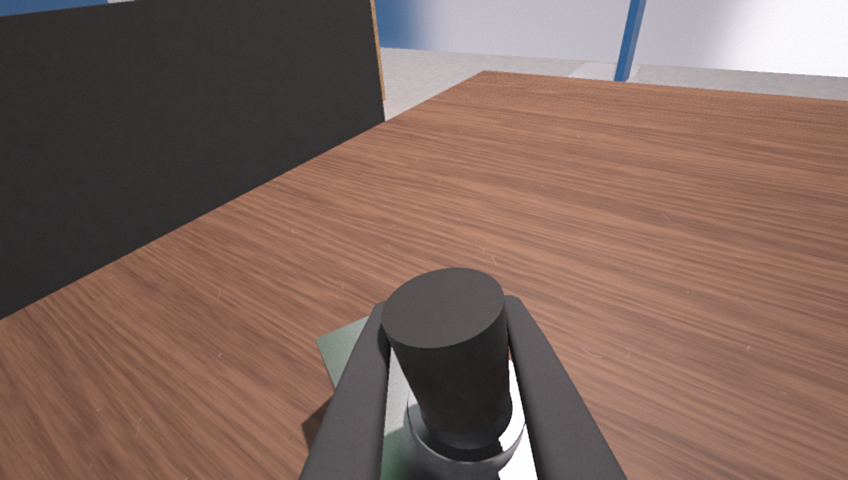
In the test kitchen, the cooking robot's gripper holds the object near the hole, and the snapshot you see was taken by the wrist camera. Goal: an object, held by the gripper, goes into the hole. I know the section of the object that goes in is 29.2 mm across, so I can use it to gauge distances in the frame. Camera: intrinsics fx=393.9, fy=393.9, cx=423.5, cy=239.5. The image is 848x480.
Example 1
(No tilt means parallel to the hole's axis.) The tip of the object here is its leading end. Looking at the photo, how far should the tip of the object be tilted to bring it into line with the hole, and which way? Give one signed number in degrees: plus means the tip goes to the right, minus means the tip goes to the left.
-10°
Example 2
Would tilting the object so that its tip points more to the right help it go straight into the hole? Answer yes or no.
no
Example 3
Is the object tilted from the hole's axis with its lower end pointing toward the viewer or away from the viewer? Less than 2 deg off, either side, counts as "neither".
toward
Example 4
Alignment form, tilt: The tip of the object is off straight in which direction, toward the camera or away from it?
The tip is off straight by 7° toward the camera.
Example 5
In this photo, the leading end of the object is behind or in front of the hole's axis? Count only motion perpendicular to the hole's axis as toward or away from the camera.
in front
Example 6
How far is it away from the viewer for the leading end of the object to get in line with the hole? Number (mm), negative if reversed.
5
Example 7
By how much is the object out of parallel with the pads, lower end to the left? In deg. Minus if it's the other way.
-9
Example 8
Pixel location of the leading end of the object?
[464, 392]
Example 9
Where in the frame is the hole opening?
[465, 401]
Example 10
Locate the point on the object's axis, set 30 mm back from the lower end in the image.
[443, 311]
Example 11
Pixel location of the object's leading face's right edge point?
[510, 388]
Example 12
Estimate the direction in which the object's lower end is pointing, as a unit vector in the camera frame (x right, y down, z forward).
[0.22, 0.86, 0.46]
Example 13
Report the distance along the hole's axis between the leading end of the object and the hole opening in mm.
13 mm
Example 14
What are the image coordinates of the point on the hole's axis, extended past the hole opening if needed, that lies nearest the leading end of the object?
[465, 377]
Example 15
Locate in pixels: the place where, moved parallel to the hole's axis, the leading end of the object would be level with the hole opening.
[464, 416]
